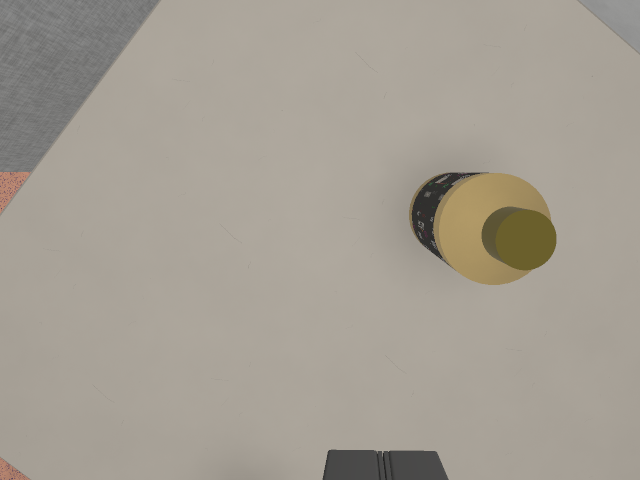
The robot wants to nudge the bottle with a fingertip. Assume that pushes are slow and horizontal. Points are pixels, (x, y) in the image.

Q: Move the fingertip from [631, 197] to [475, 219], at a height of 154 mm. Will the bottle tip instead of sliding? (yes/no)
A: yes

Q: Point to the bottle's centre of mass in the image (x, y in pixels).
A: [473, 222]
